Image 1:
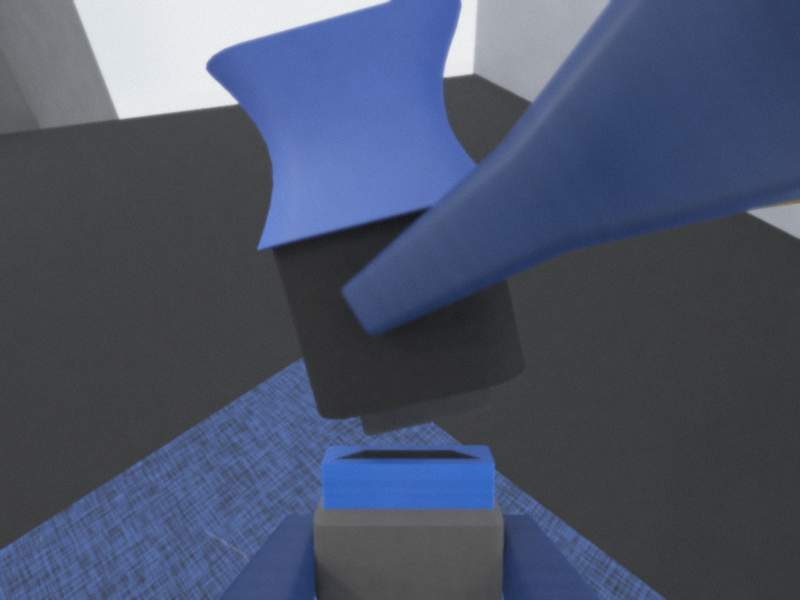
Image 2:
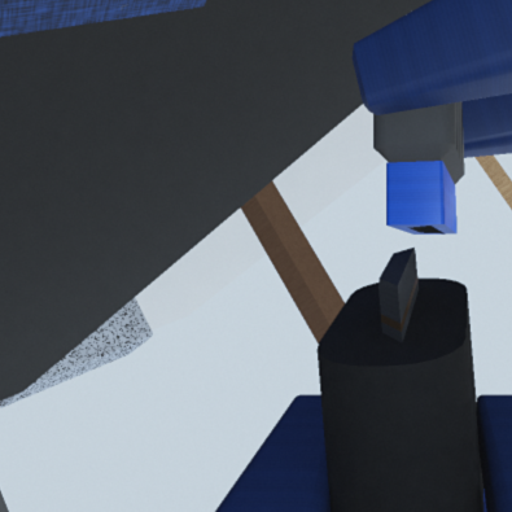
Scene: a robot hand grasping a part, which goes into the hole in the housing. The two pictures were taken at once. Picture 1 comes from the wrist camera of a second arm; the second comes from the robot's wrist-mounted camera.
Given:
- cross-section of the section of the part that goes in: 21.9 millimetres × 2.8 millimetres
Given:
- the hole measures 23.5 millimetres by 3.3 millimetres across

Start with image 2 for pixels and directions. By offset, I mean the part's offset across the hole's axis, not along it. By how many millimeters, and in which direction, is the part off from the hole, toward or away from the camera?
3 mm toward the camera
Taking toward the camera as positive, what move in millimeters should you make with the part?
-3 mm
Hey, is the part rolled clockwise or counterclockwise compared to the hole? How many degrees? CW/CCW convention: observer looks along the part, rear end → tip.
Clockwise, 1 degree
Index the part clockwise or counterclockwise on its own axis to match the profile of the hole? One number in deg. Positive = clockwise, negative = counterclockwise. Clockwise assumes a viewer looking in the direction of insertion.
-1
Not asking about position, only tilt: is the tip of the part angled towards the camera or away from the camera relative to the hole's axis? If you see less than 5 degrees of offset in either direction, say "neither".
Towards
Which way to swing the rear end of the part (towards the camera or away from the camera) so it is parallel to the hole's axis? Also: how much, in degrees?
Towards, 13 degrees
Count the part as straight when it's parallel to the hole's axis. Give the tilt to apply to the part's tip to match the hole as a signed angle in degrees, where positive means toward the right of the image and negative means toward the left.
+4°
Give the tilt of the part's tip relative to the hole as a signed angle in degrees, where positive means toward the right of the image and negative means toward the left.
-4°
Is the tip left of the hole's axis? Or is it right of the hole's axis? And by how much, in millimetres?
Left, 4 mm
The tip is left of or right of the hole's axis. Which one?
Left
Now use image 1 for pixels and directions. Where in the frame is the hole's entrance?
(407, 454)
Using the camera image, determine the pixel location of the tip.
(429, 419)
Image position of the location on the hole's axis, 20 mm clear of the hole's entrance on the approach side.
(406, 332)
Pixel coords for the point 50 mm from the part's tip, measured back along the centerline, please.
(354, 117)
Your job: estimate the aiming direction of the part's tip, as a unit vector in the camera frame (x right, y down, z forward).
[0.24, 0.96, 0.14]
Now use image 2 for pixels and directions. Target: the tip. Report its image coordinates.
(396, 264)
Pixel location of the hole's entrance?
(426, 230)
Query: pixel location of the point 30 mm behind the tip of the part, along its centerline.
(415, 493)
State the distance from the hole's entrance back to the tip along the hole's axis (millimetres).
4 mm
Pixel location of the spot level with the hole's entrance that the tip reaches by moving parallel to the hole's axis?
(396, 229)
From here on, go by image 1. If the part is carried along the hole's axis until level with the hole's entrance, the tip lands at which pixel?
(429, 445)
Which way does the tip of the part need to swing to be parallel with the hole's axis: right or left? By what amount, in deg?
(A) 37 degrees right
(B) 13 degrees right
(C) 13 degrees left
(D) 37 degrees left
C
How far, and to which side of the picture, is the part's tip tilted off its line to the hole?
13° to the right
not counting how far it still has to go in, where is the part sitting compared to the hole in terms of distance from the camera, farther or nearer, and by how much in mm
farther, 4 mm
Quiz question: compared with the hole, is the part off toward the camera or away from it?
Away from it
